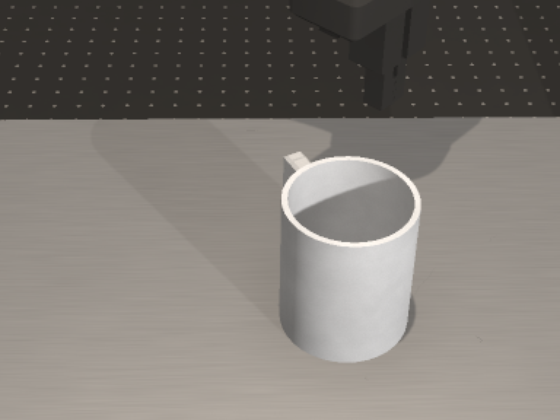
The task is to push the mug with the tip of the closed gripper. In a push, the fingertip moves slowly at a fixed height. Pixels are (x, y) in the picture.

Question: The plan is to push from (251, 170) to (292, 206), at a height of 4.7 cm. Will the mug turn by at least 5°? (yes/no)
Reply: no
